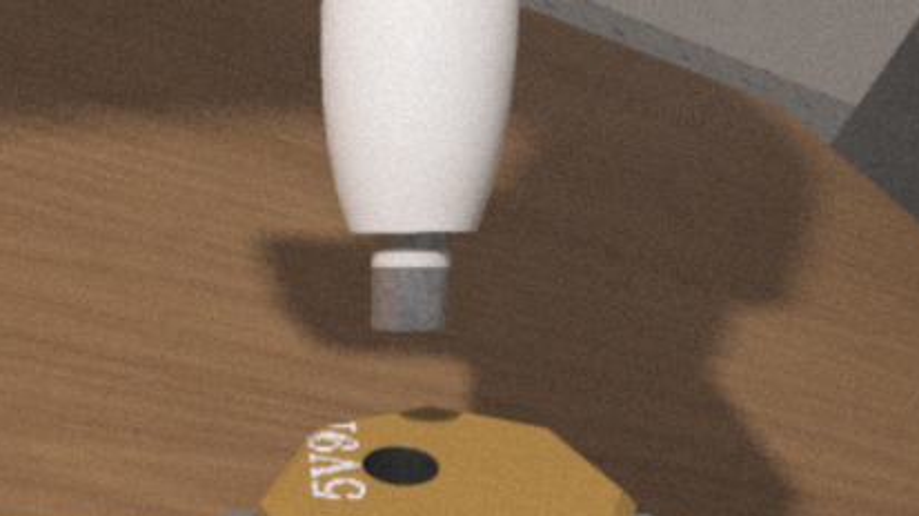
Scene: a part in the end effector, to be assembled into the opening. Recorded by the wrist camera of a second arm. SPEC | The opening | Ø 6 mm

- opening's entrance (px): [400, 465]
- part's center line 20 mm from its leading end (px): [418, 35]

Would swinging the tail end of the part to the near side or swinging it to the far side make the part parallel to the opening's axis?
near side

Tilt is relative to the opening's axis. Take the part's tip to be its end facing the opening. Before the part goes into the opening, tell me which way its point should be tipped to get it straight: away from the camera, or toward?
Away
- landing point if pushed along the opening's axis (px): [396, 455]
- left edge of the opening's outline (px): [363, 462]

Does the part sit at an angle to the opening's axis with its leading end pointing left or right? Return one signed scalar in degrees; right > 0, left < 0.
4
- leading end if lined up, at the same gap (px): [413, 337]
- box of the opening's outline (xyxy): [363, 446, 438, 485]
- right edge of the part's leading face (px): [447, 328]
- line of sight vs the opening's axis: 59 degrees

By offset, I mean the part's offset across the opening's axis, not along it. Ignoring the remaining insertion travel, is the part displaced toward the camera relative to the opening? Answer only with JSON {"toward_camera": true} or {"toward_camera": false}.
{"toward_camera": false}
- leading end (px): [408, 328]
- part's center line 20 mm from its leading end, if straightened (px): [437, 39]
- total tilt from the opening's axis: 21 degrees
